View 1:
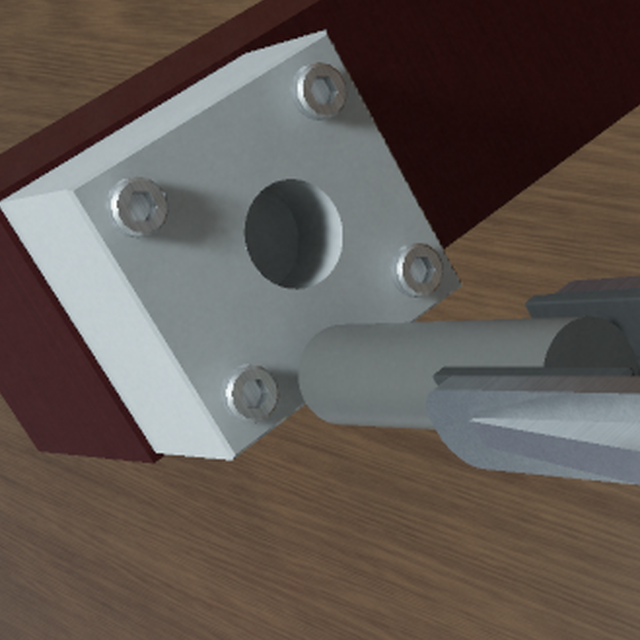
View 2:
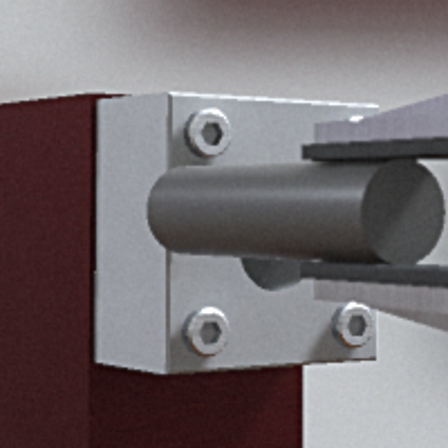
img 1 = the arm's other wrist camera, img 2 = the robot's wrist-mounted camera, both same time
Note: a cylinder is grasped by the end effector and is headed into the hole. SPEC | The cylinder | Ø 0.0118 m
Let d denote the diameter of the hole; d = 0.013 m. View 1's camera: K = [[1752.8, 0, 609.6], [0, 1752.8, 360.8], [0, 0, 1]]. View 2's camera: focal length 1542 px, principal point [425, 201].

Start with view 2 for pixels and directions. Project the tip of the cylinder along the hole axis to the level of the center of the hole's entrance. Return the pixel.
[175, 210]

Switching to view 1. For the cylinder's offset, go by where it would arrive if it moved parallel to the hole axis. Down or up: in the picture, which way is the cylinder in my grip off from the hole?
down

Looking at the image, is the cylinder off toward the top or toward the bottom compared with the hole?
It's off toward the bottom of the image.

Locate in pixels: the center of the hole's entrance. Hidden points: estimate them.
[294, 234]

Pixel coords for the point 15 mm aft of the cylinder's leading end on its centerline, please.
[411, 375]

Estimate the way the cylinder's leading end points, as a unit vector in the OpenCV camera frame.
[-0.63, 0.00, 0.78]

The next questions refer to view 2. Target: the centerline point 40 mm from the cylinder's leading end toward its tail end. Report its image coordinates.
[364, 211]

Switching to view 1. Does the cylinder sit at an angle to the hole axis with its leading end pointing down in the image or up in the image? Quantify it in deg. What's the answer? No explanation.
0 deg

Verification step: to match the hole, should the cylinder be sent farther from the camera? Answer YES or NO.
NO

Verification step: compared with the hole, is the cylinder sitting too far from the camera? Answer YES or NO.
YES

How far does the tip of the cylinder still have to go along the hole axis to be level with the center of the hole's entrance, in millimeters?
2.6 mm

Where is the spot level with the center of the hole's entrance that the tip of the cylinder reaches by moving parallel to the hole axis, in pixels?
[331, 374]

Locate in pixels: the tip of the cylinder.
[342, 374]

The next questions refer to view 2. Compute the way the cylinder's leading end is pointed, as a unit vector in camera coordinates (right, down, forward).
[-0.63, 0.00, 0.78]

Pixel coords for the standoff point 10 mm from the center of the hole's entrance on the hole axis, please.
[318, 247]

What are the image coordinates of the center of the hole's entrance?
[277, 246]

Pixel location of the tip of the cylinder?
[185, 210]

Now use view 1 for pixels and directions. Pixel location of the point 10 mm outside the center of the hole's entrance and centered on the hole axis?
[337, 229]
